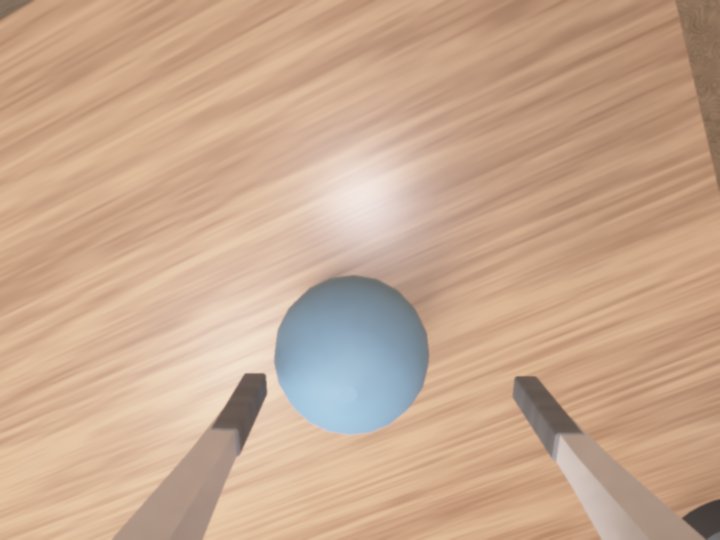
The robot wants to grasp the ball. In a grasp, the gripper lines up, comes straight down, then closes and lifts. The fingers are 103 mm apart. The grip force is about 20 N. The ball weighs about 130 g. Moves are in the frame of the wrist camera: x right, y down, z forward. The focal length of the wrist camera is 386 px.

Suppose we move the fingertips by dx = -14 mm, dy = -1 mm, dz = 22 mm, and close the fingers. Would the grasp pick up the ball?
Yes.

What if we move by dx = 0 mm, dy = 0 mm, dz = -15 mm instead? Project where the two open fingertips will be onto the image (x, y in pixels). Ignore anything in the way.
(257, 396) and (528, 399)

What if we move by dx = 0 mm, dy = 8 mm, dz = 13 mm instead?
(274, 392) and (501, 395)
